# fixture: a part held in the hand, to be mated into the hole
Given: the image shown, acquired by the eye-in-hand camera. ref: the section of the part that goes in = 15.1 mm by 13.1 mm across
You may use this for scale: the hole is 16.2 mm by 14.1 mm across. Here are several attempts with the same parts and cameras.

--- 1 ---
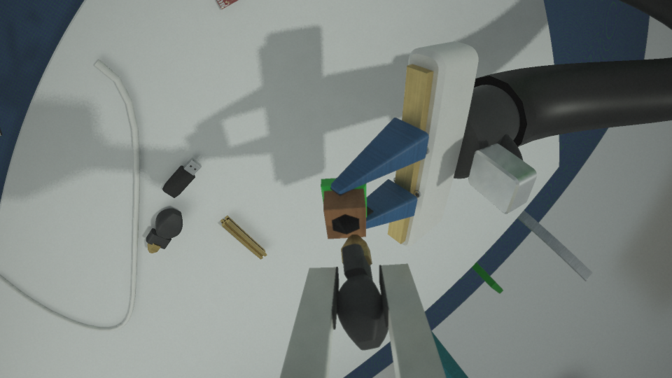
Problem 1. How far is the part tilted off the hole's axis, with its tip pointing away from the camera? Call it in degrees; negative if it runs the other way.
0
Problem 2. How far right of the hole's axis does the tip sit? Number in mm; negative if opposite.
4
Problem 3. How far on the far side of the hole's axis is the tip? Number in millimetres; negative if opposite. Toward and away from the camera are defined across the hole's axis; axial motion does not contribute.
4
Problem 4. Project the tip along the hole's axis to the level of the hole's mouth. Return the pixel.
[353, 229]

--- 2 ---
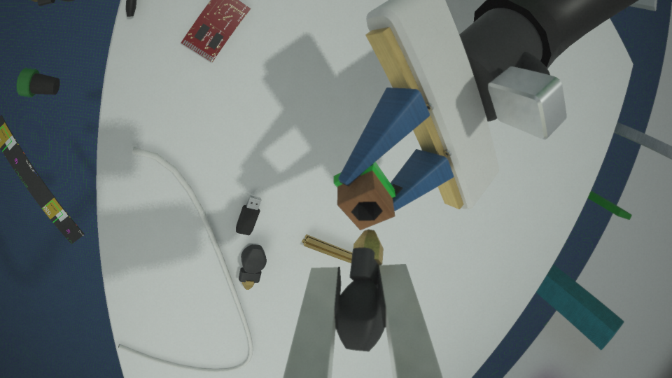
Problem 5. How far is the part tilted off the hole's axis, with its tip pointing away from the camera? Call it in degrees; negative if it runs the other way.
-16
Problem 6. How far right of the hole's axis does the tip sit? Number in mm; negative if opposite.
1
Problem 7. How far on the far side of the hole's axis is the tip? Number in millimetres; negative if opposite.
5
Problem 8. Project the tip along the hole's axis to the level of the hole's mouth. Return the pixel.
[369, 218]

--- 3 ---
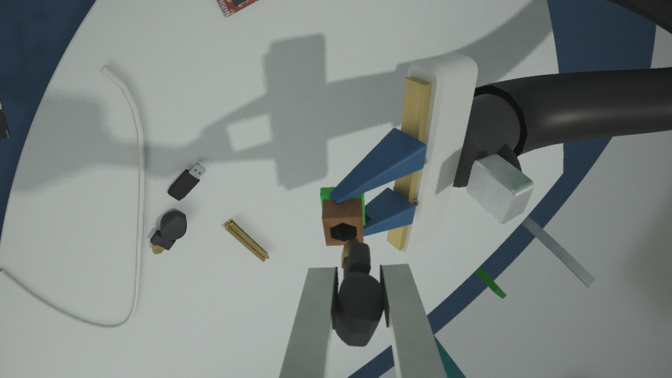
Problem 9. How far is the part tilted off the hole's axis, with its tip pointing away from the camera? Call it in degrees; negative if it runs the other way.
9
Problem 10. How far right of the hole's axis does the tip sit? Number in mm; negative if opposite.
6
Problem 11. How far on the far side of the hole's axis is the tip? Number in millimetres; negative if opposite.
1
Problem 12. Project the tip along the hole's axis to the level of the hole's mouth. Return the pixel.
[354, 233]

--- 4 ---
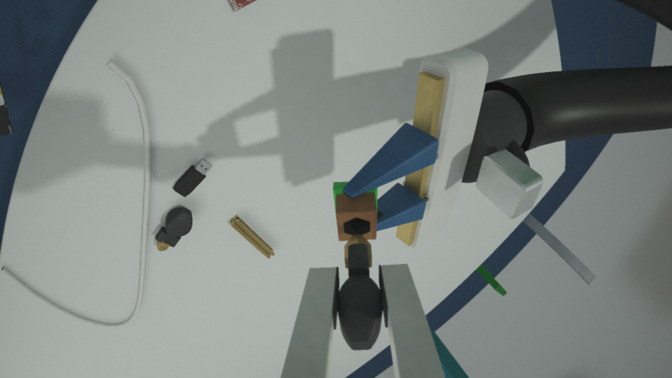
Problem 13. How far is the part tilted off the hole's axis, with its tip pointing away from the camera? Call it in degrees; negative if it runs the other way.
0
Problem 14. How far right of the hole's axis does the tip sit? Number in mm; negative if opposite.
0
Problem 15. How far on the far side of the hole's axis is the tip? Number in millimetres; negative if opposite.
0
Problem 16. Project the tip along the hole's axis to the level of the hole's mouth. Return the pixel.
[357, 227]

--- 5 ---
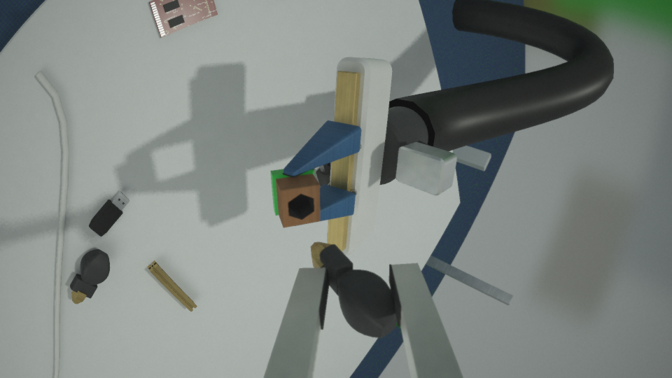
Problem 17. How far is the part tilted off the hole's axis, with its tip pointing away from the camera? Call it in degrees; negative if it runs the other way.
-11
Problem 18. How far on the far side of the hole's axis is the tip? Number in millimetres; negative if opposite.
14
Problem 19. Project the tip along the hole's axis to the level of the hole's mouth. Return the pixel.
[306, 228]

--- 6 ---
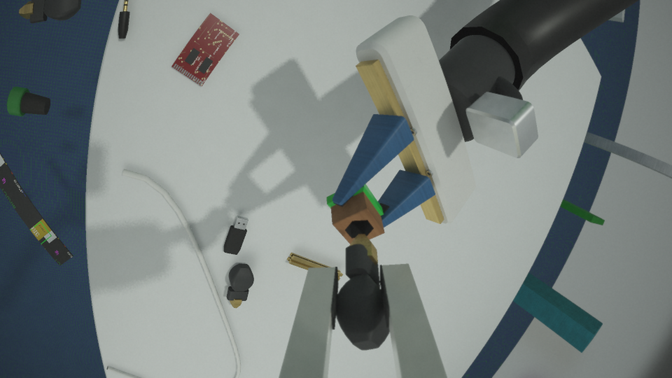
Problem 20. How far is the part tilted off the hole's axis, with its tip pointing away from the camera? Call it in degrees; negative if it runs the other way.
-2
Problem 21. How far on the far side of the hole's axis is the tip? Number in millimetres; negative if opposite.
-5
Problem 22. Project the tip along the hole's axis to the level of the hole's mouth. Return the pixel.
[358, 222]

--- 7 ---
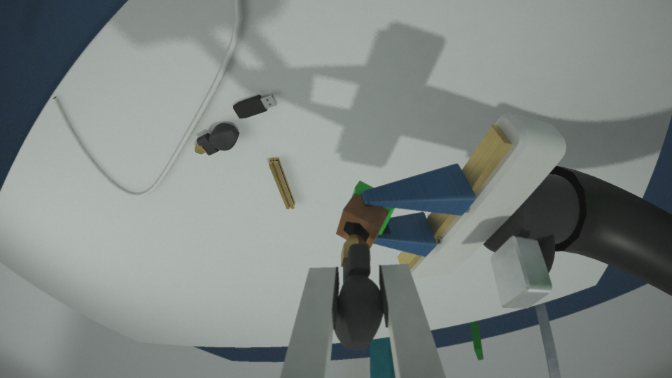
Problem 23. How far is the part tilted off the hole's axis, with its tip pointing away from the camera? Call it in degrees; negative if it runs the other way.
10
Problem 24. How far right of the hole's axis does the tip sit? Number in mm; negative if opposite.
1
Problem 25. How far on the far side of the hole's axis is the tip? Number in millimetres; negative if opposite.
-2
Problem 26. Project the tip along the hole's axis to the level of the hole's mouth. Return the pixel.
[358, 231]

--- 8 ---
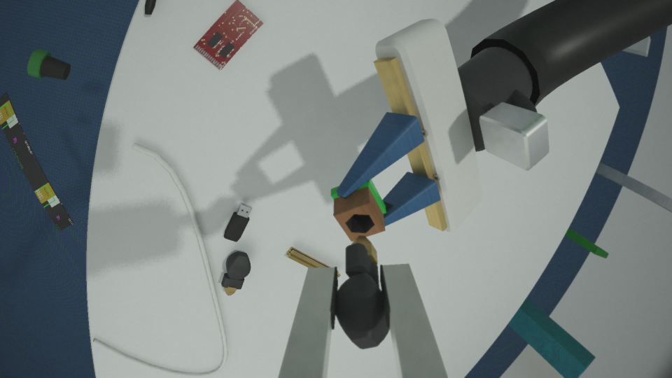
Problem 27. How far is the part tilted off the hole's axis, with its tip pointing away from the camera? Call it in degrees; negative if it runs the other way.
0
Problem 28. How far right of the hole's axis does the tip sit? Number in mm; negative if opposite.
0
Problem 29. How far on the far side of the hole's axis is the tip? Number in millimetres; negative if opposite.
0
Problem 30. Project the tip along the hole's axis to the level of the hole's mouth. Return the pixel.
[360, 223]
